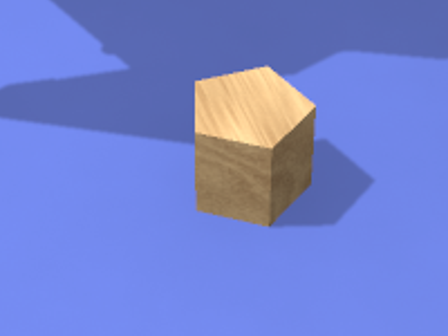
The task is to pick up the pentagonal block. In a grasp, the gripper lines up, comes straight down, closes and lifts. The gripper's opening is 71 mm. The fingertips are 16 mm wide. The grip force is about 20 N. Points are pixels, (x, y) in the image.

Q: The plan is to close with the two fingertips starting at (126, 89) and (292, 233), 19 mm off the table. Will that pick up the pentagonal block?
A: No
